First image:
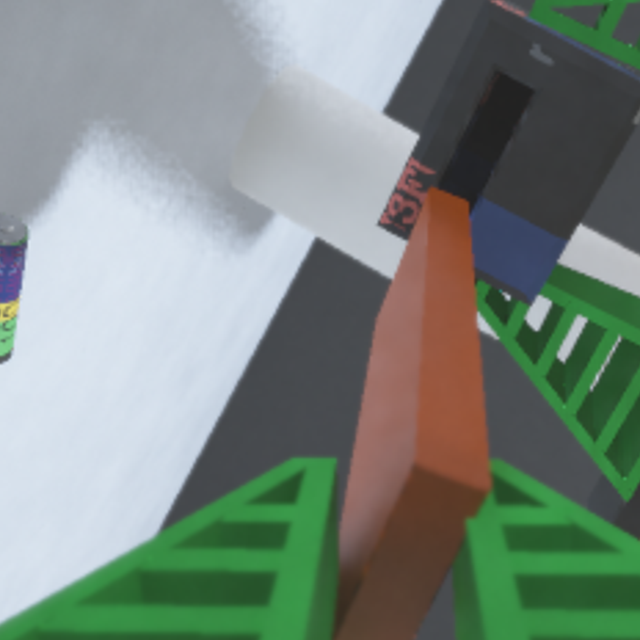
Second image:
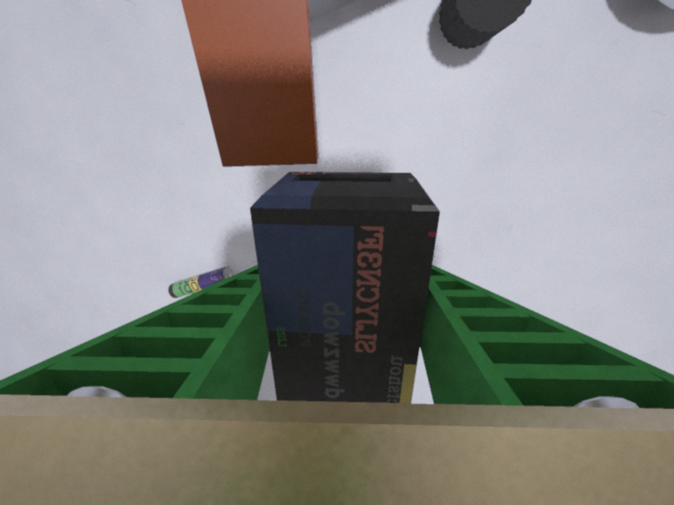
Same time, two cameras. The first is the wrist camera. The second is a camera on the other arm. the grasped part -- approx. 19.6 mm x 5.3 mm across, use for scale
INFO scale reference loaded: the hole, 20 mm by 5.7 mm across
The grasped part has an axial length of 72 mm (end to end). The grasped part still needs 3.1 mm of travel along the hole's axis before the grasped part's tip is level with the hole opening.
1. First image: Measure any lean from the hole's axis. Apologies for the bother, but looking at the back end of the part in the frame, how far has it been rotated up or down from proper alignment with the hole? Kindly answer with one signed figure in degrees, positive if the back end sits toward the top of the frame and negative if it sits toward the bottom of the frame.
-4°
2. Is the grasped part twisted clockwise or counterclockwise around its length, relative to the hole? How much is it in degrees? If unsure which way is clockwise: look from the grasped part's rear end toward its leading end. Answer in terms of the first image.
5° counterclockwise
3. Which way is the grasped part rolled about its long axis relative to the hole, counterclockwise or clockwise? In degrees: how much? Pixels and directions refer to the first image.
5° counterclockwise
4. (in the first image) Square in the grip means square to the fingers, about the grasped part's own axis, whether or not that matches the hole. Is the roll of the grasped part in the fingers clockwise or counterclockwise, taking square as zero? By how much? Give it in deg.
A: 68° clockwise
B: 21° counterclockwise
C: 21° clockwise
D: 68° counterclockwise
C
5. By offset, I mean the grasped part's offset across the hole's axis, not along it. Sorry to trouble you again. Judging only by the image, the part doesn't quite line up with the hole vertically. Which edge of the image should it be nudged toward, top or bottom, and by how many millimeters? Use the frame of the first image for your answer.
Top, 13.7 mm
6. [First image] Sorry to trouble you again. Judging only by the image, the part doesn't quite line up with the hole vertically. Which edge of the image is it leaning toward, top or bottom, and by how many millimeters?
Bottom, 13.7 mm
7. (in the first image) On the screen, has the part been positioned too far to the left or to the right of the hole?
It has been positioned too far to the left.
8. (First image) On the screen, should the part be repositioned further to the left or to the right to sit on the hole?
It should be repositioned further to the right.
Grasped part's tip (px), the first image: [420, 261]
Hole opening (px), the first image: [477, 153]
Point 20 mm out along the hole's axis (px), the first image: [463, 177]
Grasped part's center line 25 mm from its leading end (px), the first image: [415, 331]
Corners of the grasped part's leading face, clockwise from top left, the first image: [430, 185], [468, 201], [412, 332], [376, 318]
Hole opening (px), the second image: [344, 177]
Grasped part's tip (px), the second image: [272, 162]
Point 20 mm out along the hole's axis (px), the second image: [344, 68]
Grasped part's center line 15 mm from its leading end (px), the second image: [259, 81]
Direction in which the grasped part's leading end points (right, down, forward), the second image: [0.04, 0.84, 0.55]
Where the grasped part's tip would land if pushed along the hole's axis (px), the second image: [273, 176]
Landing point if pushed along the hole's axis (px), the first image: [424, 256]
